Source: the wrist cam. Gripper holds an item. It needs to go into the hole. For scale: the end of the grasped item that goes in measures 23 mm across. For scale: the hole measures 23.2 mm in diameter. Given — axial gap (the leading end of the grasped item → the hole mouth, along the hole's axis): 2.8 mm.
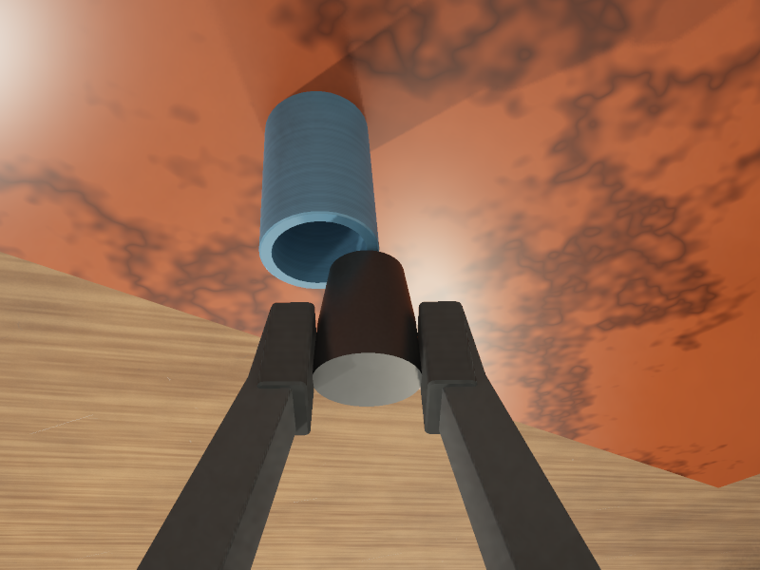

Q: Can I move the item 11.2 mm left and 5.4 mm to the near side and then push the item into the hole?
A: No. Tilt the item's rear end 3.3 degrees right, pivoting on its leading end. Then make that move, and slide it straight in.
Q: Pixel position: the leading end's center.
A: [366, 274]
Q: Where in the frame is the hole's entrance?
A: [319, 253]
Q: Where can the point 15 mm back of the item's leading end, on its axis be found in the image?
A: [366, 324]
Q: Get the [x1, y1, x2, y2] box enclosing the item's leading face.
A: [329, 250, 403, 296]
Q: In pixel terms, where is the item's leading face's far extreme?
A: [366, 296]
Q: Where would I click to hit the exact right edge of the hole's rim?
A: [367, 251]
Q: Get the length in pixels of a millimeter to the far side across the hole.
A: 2.7
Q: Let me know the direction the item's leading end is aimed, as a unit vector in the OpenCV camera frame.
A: [-0.01, -0.80, 0.60]
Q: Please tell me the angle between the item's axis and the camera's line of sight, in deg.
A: 52.1
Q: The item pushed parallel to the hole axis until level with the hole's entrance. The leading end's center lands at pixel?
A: [365, 265]
